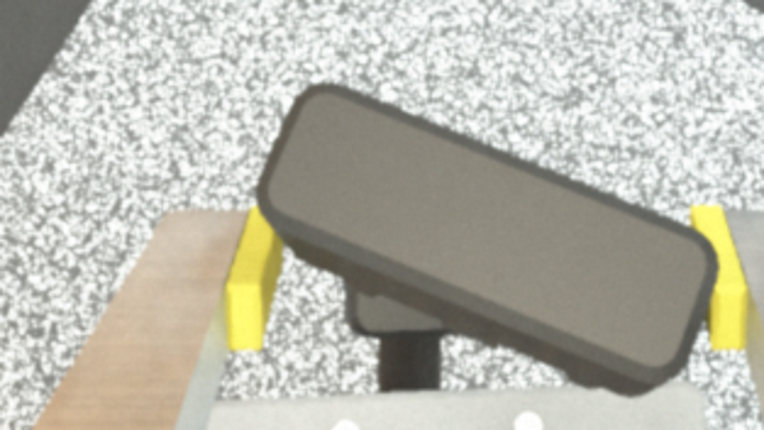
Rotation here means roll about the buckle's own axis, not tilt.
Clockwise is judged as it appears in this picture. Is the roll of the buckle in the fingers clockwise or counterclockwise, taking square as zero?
Clockwise

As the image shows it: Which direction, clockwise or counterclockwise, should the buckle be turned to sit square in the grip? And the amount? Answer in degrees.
22.1° counterclockwise

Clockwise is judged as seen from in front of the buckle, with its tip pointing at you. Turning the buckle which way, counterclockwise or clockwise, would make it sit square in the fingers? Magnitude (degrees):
22.1° clockwise

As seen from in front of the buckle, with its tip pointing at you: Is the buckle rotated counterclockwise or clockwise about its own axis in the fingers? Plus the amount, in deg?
22.1° counterclockwise
